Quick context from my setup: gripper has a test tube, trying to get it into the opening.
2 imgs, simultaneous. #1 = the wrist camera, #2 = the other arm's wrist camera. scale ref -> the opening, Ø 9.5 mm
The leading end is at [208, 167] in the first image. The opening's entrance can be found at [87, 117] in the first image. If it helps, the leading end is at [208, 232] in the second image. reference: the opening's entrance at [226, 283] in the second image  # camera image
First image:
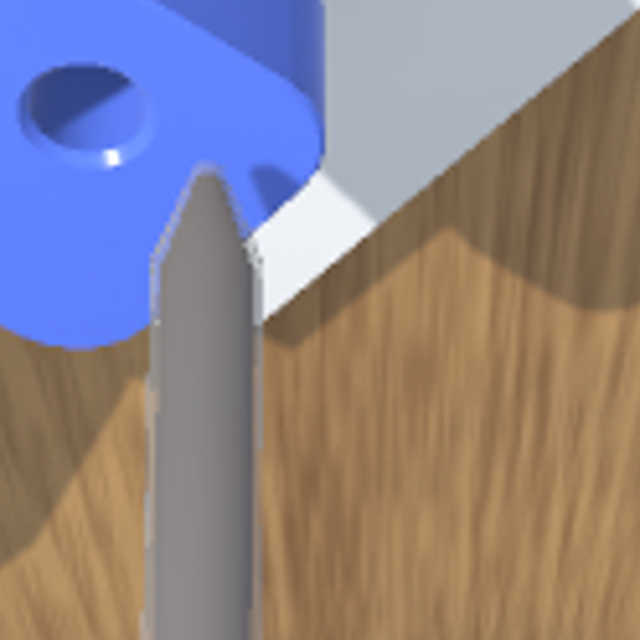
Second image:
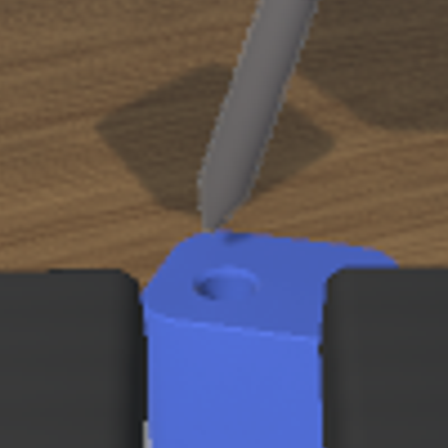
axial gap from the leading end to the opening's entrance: 4.7 mm
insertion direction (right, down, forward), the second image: [0.00, 0.82, 0.57]
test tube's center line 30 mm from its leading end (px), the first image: [203, 535]
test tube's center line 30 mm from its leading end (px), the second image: [266, 64]
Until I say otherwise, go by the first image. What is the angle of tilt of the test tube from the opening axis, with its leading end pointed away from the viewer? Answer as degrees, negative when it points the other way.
-20
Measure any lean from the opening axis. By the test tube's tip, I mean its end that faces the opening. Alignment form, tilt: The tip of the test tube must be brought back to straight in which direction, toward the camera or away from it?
The tip must be brought back 20° away from the camera.
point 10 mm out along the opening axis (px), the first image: [80, 209]
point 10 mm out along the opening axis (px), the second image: [225, 228]
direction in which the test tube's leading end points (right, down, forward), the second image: [-0.32, 0.84, 0.43]
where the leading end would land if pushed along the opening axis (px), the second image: [209, 257]
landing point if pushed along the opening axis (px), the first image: [210, 125]
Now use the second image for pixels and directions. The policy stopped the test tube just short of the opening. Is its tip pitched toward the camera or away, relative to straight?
Its tip is pitched toward the camera.
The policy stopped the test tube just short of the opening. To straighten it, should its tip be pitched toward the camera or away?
Its tip should be pitched away from the camera.
